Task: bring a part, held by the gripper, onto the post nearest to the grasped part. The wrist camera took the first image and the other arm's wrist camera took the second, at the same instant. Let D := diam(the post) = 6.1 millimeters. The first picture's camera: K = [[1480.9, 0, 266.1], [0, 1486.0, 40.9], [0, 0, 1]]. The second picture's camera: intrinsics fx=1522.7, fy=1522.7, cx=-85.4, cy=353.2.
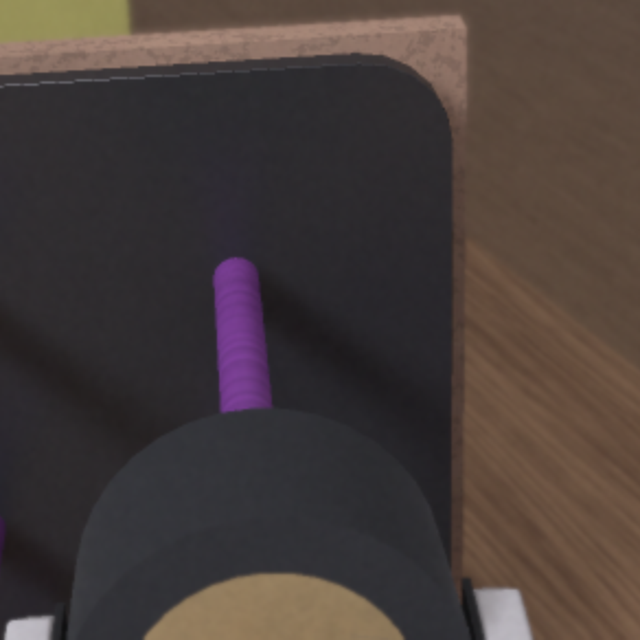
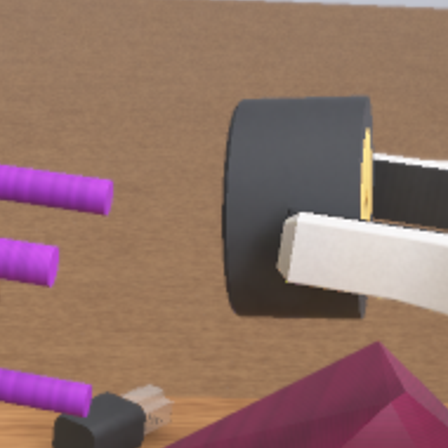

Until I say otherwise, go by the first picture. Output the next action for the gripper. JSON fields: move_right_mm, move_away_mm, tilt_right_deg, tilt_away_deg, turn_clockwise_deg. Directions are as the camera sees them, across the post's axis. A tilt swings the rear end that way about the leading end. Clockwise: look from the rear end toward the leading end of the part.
{"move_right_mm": 0.0, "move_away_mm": 1.4, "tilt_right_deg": 0, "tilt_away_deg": 9, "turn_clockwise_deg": 0}
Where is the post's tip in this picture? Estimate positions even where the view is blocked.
(249, 448)
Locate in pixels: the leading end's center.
(260, 573)
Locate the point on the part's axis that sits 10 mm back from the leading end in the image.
(265, 635)
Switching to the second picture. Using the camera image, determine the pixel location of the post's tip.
(109, 198)
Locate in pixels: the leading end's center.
(238, 208)
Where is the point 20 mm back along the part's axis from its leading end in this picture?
(362, 208)
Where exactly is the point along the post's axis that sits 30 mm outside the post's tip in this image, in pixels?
(285, 224)
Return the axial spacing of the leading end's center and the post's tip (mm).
22 mm
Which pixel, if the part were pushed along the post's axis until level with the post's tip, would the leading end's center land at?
(110, 190)
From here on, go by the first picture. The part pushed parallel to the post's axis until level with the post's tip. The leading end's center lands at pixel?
(249, 438)
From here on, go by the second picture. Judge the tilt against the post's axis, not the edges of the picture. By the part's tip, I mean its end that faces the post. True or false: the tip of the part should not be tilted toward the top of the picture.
False
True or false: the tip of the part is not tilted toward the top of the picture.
True
